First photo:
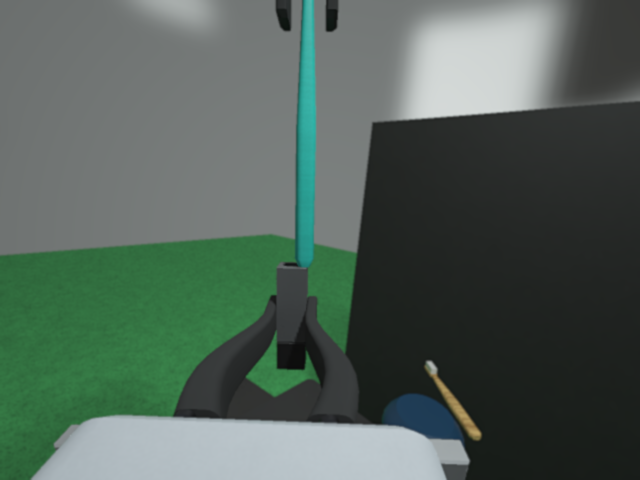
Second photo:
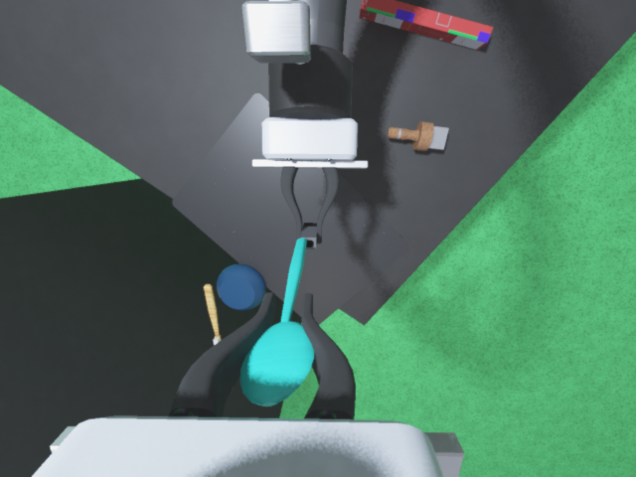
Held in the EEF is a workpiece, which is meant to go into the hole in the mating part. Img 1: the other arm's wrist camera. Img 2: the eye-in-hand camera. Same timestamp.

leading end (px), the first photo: [304, 266]
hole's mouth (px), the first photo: [292, 264]
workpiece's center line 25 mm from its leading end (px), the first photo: [304, 211]
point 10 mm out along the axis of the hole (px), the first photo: [293, 243]
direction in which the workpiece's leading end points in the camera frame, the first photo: [-0.02, 0.99, 0.15]
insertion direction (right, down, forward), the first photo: [-0.02, 0.99, 0.15]
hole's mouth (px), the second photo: [308, 243]
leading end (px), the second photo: [302, 240]
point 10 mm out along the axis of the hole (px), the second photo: [308, 247]
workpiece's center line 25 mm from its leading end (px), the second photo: [300, 250]
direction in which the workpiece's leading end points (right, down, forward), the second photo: [0.01, -0.31, 0.95]
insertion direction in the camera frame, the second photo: [0.01, -0.31, 0.95]
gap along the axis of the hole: 0.2 mm
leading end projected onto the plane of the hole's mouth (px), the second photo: [302, 240]
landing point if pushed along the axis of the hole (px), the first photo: [304, 266]

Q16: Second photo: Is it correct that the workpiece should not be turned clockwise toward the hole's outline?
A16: No

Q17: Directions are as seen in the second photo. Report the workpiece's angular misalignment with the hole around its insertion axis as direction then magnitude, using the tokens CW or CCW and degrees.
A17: CCW 11.8

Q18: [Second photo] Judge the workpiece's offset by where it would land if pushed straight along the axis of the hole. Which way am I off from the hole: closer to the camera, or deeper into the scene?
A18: Closer to the camera.

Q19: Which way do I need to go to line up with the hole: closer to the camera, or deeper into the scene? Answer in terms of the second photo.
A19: Deeper into the scene.

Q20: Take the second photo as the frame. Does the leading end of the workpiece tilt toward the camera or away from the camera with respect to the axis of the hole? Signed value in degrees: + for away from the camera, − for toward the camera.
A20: 0.0

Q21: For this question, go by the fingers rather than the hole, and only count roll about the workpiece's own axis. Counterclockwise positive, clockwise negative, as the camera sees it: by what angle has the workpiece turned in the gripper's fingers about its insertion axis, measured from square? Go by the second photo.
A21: 11.8°

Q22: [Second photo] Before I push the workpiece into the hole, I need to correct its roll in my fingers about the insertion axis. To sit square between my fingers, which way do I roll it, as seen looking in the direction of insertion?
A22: Clockwise
